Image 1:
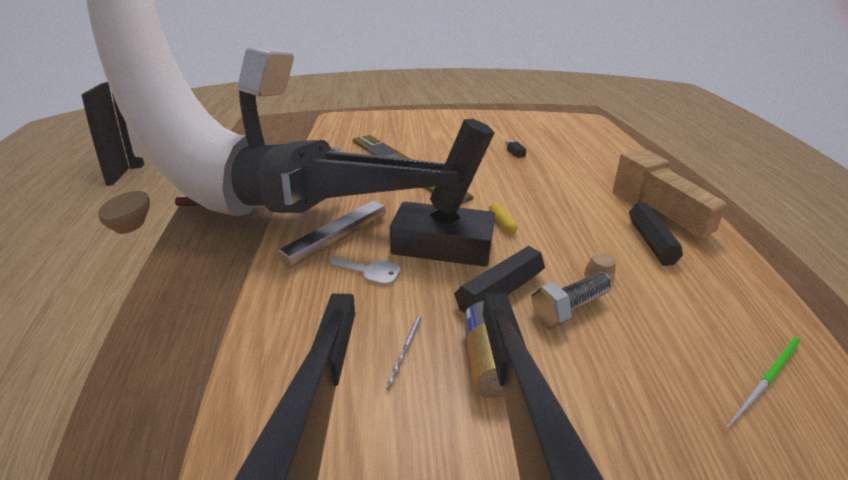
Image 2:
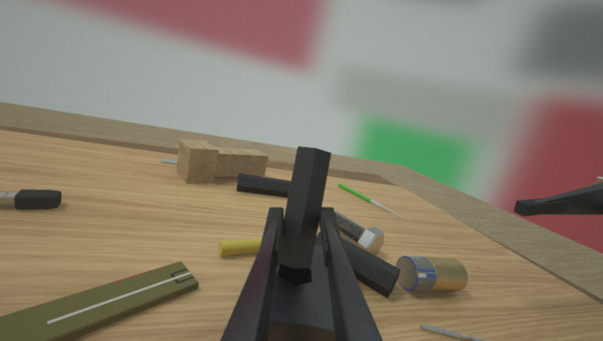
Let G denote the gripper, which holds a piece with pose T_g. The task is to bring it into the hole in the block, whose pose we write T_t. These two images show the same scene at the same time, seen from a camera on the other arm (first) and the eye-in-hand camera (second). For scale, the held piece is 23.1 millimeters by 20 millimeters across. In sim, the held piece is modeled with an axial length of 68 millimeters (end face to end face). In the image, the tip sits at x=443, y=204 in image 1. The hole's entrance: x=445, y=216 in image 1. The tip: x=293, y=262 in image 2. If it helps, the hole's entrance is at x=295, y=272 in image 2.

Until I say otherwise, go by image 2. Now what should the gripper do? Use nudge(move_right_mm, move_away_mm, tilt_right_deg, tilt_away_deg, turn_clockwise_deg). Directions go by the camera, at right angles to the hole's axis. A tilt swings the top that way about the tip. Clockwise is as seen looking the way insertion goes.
nudge(2.9, 2.2, 4, -19, 0)
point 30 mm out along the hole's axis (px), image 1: x=446, y=180
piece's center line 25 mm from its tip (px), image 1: x=456, y=177
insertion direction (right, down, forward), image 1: [-0.01, 0.84, 0.54]
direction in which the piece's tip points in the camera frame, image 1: [-0.33, 0.77, 0.55]
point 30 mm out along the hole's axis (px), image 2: x=306, y=228
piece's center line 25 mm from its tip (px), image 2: x=300, y=220
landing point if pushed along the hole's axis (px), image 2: x=290, y=273
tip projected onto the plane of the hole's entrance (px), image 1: x=443, y=213
